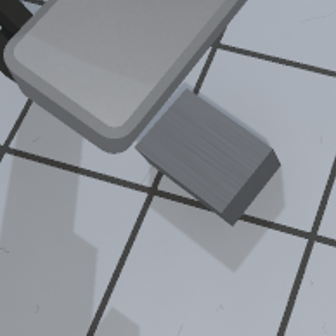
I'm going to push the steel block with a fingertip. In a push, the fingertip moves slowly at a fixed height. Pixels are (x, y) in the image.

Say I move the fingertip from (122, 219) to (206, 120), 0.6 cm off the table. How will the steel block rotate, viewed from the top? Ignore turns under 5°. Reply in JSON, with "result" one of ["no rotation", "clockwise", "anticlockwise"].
{"result": "clockwise"}
